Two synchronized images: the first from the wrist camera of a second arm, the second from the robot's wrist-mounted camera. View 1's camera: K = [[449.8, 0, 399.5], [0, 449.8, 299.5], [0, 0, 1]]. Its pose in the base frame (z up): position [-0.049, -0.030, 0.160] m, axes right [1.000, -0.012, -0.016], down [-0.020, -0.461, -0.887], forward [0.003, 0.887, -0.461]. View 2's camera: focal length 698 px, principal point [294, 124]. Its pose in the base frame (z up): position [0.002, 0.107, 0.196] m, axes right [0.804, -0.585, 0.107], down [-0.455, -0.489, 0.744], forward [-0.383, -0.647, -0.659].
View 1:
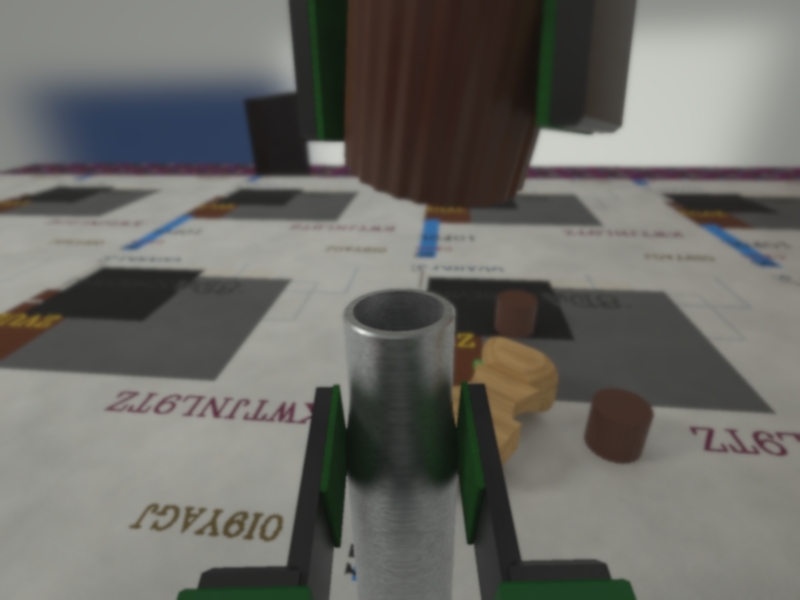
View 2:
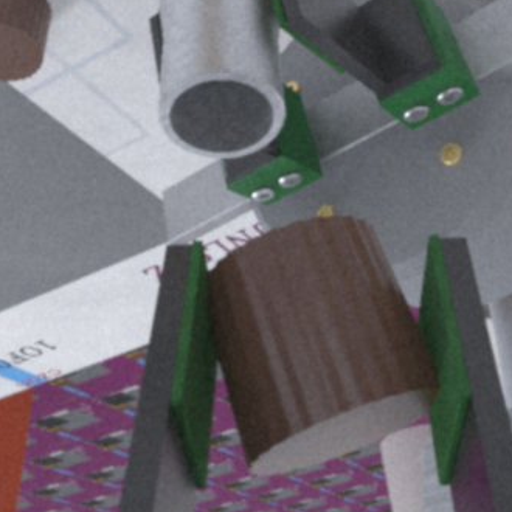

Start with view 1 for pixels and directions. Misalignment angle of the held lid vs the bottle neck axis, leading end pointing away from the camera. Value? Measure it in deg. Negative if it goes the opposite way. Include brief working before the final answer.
If it were straight, the held lid would be seen about 82° from end-on
It's seen about 68° from end-on
Its back end leans 82 - 68 = 14° closer to the camera, so its leading end points farther from the camera
So: 14
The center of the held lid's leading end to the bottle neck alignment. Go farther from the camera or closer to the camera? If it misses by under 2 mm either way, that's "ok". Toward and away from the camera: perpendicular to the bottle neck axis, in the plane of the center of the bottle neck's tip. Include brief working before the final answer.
View 1: leading end at [434, 164], bottle neck at [398, 309]
View 2: leading end at [290, 265], bottle neck at [222, 118]
Let g be the gap along the axis, d the offset away from view 1's camera, and s the offset to the right in view 1
s ≈ 5.7 mm
In view 1 it looks 20.3 mm out along the axis: 0.9 g + 0.43 d - 0.02 s = 20.3
In view 2 it looks 20.4 mm out along the axis: 0.71 g - 0.55 d - 0.43 s = 20.4
Solving: g = 26.3 mm, d = -7.6 mm
So: Farther
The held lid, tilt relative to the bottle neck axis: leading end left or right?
Left
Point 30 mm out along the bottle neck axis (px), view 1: [395, 132]
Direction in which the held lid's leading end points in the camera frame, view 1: [-0.11, 0.77, 0.63]
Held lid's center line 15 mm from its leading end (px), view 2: [327, 370]
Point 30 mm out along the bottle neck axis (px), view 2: [222, 282]
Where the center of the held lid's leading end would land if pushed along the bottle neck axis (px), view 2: [278, 128]
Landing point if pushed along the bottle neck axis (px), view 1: [432, 329]
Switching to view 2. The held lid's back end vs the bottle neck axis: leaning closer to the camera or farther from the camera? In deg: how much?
8 degrees farther
